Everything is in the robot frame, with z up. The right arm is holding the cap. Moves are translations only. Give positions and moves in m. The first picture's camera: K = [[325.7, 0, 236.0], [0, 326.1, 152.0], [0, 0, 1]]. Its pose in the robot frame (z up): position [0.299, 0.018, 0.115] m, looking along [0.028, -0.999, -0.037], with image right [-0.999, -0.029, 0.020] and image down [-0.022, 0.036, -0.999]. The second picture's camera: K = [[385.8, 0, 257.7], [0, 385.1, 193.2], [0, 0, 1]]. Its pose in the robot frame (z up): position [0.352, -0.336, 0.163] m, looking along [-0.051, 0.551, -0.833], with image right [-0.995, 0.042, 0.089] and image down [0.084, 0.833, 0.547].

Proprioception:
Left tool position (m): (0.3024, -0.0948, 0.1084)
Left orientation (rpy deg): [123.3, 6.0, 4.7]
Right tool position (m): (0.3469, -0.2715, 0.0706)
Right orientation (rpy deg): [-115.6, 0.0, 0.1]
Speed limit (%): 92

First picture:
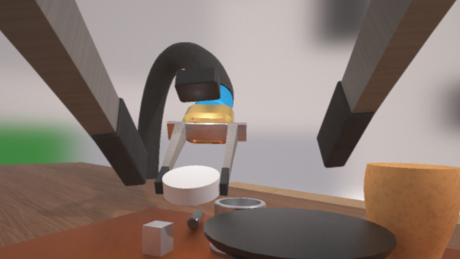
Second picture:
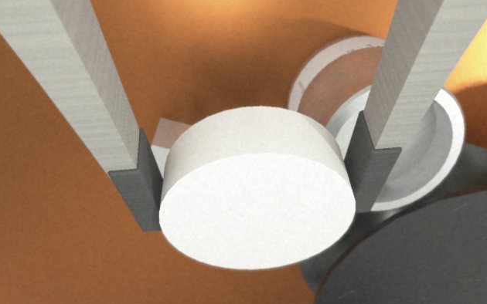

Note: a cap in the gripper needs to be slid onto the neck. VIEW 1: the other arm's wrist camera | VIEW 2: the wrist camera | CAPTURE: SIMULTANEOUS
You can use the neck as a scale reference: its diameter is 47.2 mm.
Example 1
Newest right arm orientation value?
[-115.6, 0.0, 0.1]
